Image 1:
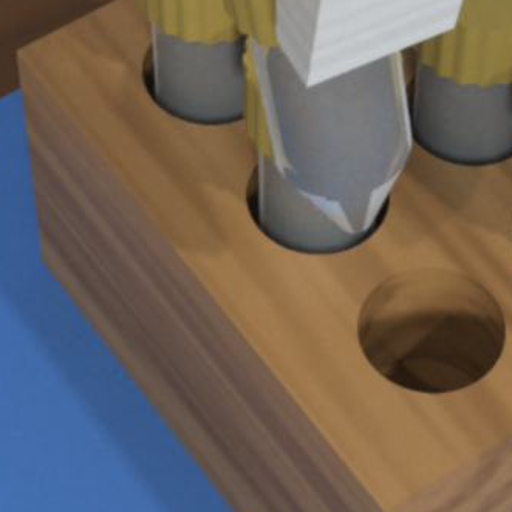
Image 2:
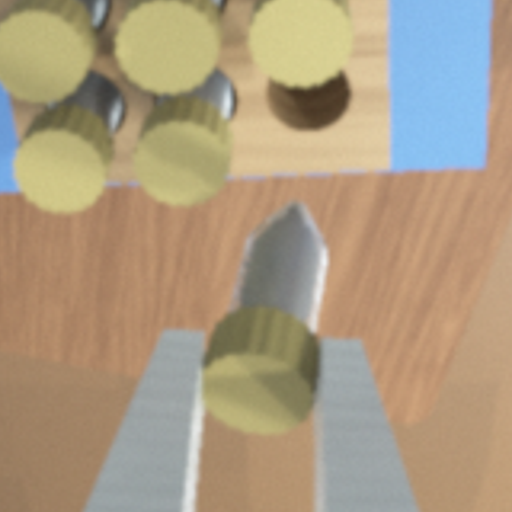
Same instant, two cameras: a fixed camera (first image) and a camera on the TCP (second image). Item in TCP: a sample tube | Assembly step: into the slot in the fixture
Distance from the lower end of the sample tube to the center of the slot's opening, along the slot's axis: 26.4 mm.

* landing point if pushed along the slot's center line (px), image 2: (297, 138)
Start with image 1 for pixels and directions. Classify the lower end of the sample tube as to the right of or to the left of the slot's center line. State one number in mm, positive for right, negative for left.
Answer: -9
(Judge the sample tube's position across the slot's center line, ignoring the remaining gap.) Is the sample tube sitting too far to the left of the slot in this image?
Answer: Yes
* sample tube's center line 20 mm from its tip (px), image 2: (280, 280)
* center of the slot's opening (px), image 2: (308, 94)
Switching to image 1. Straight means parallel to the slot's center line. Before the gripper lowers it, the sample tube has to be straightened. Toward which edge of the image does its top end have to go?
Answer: Right
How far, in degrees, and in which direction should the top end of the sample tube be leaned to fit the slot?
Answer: 8° to the right
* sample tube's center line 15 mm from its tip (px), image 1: (339, 127)
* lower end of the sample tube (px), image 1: (355, 220)
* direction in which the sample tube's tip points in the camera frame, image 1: [0.10, 0.61, 0.79]
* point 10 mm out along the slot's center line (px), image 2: (308, 117)
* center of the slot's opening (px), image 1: (431, 329)
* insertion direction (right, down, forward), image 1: [-0.03, 0.56, 0.82]
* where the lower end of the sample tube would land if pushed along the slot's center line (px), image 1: (347, 353)
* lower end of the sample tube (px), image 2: (296, 207)
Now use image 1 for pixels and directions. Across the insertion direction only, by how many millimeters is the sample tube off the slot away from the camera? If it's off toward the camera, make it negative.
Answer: -4 mm
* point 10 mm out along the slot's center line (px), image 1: (436, 280)
